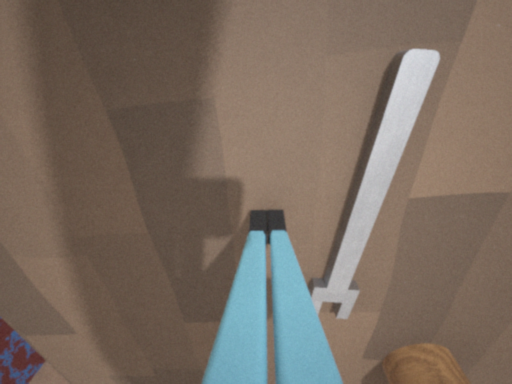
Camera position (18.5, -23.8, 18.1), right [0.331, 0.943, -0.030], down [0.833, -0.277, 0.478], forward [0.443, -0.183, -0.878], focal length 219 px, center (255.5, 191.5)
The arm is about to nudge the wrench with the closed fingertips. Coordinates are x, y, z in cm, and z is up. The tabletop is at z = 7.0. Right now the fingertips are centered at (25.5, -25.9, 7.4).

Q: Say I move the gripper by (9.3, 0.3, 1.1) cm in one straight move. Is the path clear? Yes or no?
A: Yes
